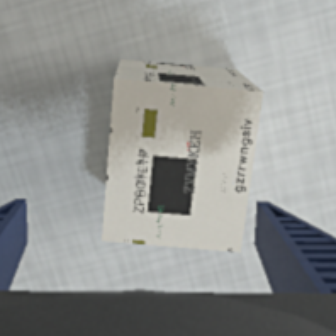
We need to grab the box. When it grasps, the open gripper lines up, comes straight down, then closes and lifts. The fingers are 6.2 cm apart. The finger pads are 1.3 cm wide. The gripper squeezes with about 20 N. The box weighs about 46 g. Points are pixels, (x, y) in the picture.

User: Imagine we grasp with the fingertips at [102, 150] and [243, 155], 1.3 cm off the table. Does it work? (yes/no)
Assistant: yes
